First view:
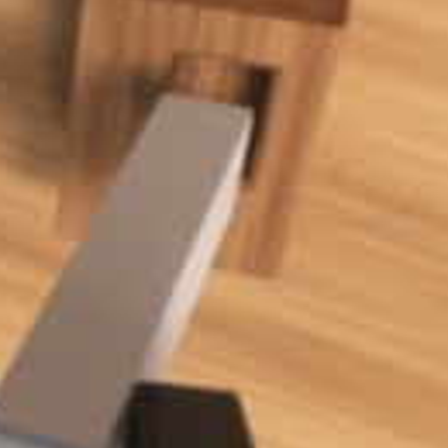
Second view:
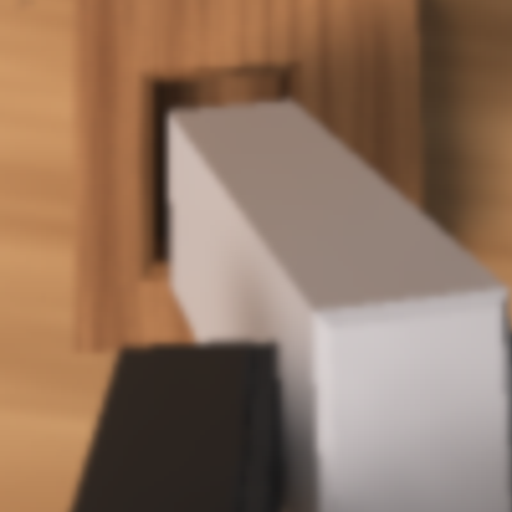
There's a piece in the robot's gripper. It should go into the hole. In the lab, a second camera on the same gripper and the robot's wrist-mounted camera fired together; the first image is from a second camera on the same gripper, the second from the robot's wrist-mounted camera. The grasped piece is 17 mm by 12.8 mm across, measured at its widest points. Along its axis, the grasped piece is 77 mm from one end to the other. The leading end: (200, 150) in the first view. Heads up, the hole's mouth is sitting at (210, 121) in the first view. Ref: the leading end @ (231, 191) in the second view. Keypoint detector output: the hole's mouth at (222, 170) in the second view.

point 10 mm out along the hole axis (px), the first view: (201, 152)
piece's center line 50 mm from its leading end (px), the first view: (104, 347)
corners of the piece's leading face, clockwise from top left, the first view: (170, 96), (247, 111), (228, 203), (155, 187)
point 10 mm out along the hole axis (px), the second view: (229, 190)
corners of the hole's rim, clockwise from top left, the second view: (152, 82), (289, 74), (293, 257), (154, 267)
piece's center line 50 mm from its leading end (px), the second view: (332, 325)
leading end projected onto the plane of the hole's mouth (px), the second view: (225, 170)
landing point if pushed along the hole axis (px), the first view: (208, 120)
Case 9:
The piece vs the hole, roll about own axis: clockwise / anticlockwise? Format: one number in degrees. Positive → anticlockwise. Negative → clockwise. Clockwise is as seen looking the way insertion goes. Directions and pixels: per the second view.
1
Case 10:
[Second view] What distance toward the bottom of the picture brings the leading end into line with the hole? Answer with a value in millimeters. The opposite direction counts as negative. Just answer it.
-0.1
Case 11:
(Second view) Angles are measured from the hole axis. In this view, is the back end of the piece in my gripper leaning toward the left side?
No
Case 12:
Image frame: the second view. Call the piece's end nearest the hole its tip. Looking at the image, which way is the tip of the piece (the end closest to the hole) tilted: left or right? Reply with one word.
left
